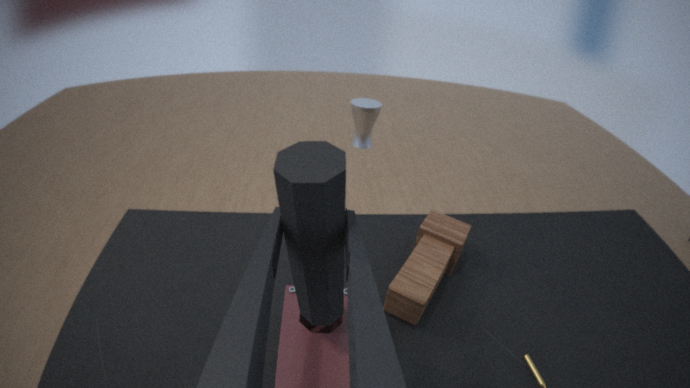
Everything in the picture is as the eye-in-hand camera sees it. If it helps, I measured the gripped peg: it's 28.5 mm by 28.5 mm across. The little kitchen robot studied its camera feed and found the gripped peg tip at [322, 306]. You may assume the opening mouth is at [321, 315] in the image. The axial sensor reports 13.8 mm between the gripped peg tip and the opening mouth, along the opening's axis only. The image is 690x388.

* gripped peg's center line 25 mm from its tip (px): [320, 287]
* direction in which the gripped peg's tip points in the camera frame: [-0.03, 0.75, 0.66]
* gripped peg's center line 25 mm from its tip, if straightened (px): [322, 283]
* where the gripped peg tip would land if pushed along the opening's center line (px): [321, 317]
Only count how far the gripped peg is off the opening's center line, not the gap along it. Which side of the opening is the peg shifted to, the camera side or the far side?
The camera side, 2.0 mm.
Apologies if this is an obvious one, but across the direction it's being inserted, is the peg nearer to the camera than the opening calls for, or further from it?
nearer
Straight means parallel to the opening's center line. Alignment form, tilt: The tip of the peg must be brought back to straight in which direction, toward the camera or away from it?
The tip must be brought back 7° toward the camera.
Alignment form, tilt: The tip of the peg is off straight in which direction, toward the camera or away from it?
The tip is off straight by 7° away from the camera.
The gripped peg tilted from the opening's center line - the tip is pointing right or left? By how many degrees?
3° right
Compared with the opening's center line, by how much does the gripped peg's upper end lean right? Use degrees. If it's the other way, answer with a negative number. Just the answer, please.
-3
